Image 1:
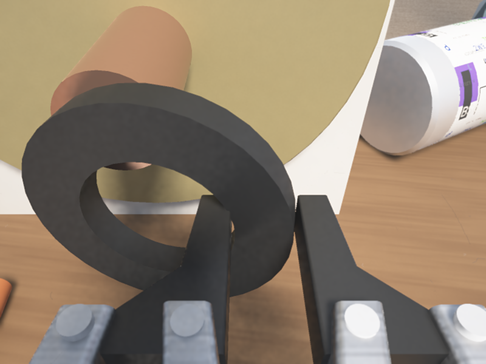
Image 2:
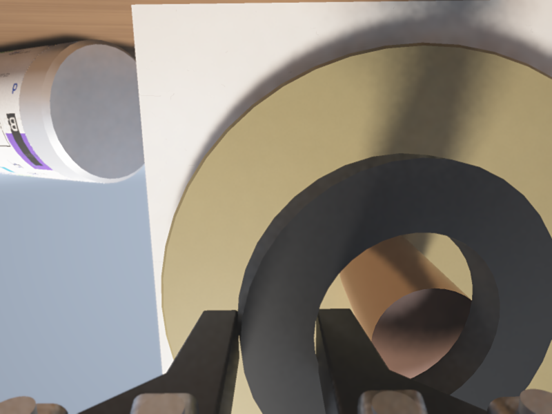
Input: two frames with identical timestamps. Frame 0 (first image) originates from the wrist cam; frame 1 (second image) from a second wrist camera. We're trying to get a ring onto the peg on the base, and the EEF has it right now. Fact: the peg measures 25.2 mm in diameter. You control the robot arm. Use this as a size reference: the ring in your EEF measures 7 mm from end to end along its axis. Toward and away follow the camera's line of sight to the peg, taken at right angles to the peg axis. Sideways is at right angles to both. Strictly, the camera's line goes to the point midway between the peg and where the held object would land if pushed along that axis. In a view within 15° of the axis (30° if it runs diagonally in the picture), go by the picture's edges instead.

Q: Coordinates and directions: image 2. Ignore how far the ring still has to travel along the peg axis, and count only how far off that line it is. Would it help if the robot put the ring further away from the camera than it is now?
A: Yes

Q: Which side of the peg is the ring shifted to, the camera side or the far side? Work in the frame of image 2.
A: The camera side, 17.6 mm.

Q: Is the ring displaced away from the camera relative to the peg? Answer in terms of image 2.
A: No

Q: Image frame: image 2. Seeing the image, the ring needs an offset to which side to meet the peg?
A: The right

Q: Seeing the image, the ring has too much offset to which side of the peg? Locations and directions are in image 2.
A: The left

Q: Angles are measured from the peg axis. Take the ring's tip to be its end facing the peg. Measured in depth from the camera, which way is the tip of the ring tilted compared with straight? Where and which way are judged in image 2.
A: Toward the camera

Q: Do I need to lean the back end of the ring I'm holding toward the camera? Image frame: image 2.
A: Yes.

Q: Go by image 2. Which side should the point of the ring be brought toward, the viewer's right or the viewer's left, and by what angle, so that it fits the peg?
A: The viewer's right, 7.5°
